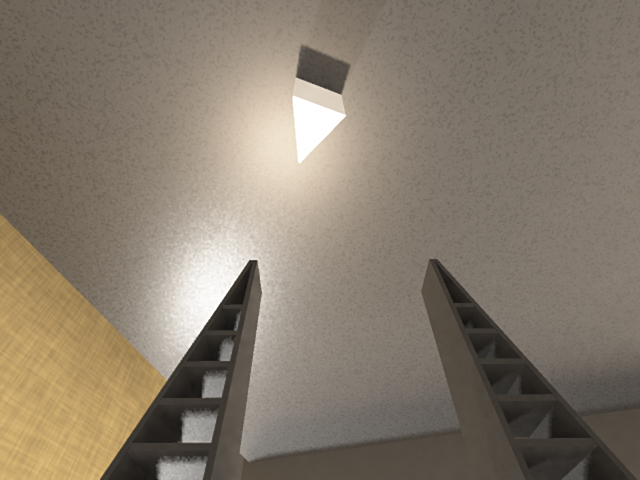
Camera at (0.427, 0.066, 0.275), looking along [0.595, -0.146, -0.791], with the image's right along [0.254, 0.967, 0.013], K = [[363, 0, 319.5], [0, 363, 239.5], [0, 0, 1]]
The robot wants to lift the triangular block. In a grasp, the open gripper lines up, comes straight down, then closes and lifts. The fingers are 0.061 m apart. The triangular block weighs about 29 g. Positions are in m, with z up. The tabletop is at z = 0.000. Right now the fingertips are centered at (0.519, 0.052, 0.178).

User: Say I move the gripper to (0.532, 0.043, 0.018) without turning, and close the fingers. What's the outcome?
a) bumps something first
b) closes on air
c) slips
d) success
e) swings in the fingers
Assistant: d
